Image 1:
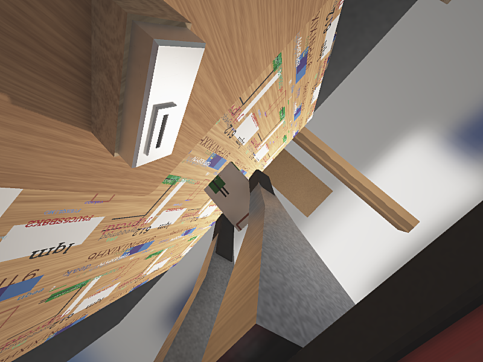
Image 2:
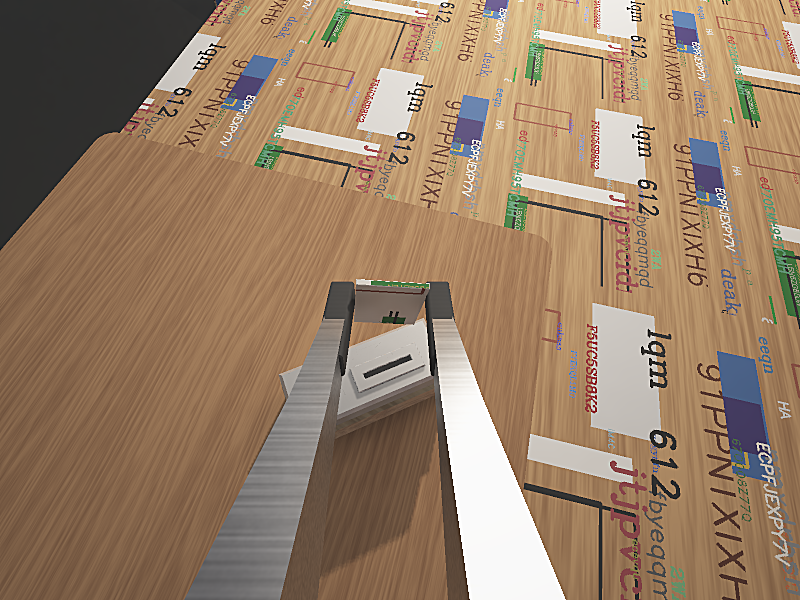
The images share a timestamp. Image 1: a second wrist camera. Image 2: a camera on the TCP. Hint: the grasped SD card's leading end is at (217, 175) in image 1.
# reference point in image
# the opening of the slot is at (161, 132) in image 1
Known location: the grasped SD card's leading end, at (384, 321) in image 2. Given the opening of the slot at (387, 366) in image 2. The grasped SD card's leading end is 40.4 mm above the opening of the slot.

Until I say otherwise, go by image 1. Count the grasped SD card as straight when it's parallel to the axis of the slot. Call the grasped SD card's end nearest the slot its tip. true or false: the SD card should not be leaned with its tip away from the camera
false

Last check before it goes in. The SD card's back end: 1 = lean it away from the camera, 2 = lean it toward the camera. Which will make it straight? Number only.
2

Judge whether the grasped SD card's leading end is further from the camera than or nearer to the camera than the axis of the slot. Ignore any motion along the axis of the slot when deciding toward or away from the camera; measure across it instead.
Further

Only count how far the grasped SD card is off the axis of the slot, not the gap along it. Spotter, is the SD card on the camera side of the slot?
No

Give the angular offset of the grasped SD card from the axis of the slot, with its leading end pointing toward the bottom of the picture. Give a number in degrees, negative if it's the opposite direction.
-5

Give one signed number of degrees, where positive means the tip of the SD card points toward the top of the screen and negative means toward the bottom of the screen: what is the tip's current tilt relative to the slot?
5

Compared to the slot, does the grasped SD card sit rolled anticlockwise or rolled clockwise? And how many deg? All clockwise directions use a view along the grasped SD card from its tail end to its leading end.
Clockwise, 23°
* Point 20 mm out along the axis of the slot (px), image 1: (184, 154)
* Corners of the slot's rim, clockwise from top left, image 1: (164, 115), (168, 114), (159, 147), (155, 148)
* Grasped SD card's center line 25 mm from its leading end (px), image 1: (245, 208)
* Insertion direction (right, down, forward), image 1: [-0.71, -0.68, 0.20]
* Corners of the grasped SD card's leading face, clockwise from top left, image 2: (354, 317), (413, 320), (414, 324), (353, 322)
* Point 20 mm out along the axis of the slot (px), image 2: (388, 354)
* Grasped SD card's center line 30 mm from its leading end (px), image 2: (392, 286)
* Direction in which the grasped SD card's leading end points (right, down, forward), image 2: [-0.13, 0.42, 0.90]
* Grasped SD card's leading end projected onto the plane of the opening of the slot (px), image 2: (384, 352)
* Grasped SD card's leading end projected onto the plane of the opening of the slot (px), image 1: (171, 131)

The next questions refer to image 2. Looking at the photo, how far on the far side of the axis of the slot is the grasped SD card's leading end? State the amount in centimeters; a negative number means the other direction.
0.7

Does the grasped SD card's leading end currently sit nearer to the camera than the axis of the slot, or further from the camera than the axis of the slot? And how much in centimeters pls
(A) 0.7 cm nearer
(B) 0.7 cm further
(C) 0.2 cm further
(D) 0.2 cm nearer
B
